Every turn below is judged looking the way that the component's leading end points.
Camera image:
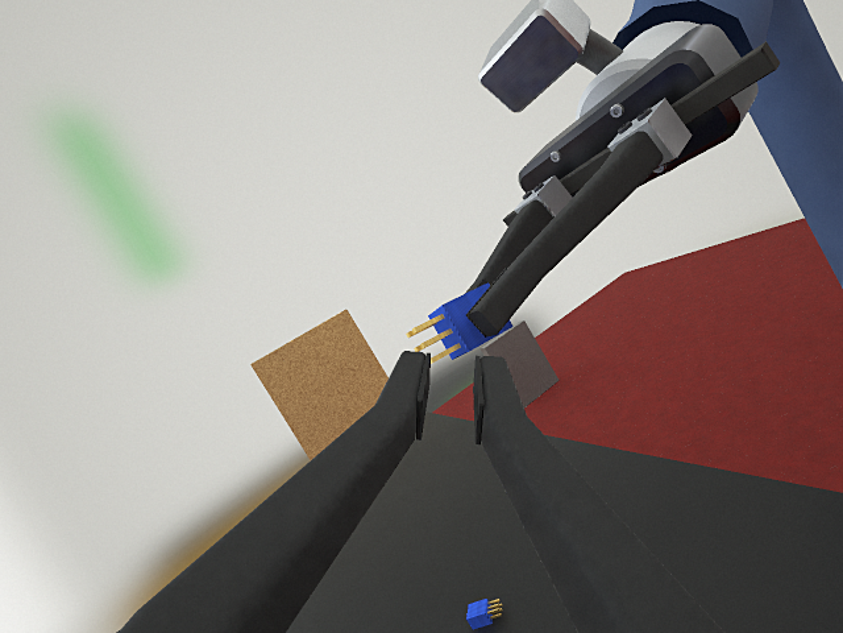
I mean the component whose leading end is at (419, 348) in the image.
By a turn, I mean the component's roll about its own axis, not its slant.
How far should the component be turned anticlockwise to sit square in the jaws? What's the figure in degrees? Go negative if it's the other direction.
6
